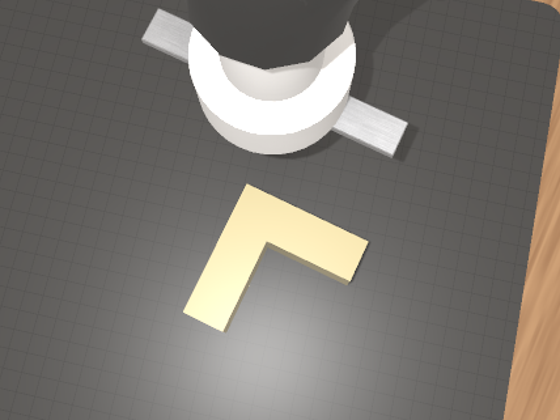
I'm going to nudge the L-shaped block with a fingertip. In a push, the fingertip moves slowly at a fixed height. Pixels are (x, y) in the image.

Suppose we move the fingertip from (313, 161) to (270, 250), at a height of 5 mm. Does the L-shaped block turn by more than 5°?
No.
